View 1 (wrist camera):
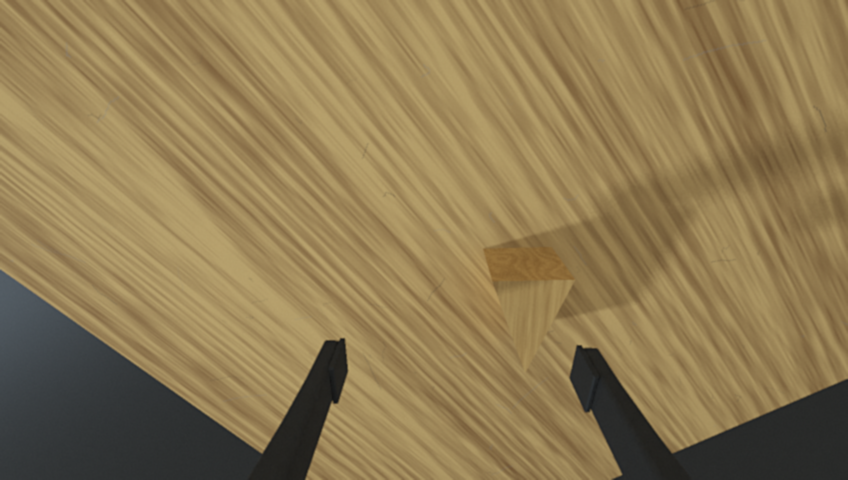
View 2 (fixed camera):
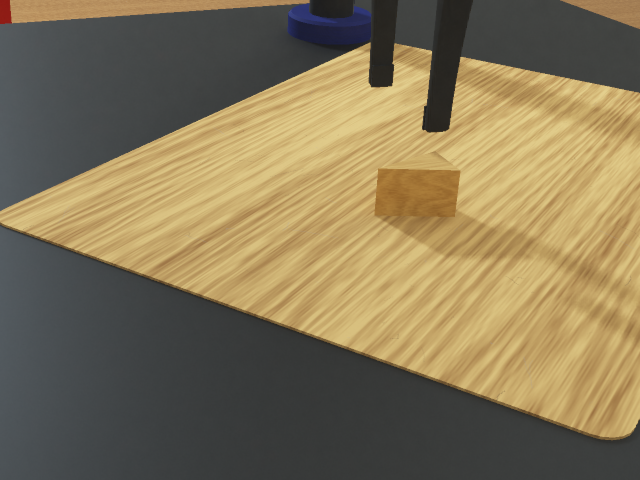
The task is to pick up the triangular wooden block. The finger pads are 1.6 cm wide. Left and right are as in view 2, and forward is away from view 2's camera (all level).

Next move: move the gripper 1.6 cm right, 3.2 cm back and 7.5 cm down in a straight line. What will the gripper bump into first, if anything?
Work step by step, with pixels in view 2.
Path of the gripper's tip: (406, 106) to (424, 230)
Height above the table: 6.0 cm to -1.5 cm
After 6.8 cm, a finger hits the table at (460, 235).
Answer: The table
